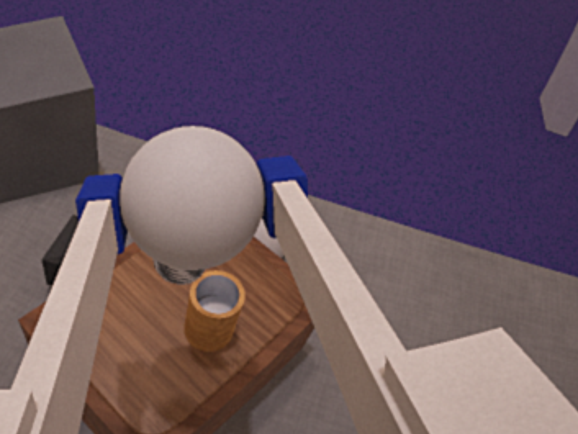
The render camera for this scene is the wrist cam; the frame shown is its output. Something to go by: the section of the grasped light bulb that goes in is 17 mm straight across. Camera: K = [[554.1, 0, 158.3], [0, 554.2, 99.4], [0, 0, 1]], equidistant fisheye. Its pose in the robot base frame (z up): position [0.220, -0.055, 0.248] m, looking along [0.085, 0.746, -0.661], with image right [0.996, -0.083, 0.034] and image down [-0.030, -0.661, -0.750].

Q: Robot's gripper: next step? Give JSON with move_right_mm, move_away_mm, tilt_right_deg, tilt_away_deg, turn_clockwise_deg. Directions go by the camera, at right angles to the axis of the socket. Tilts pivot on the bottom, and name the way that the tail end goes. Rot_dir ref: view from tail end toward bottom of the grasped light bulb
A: {"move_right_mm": 14.8, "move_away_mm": 19.7, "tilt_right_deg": -2, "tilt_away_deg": 8, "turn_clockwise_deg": 0}
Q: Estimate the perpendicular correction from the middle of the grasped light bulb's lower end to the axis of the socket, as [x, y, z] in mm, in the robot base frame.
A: [19.9, 14.6, 0.0]
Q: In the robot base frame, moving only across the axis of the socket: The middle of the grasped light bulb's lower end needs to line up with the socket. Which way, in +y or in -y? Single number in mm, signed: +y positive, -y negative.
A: 15
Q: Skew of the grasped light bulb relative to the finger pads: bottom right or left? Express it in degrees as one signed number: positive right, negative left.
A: -8
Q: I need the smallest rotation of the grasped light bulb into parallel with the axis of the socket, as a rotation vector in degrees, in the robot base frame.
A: [-8, 0, 0]
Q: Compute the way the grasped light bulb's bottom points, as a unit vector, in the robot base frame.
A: [0.00, 0.14, -0.99]
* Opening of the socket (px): (217,293)
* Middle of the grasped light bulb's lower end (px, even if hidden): (180,260)
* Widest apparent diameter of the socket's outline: 44 px
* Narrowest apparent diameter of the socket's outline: 38 px
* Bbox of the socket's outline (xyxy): [195, 275, 239, 313]
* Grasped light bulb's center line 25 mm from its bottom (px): (187,223)
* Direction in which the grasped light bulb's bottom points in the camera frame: [-0.05, 0.65, 0.76]
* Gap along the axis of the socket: 51 mm
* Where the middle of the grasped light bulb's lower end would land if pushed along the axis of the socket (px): (171,330)
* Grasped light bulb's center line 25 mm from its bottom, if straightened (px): (186,211)
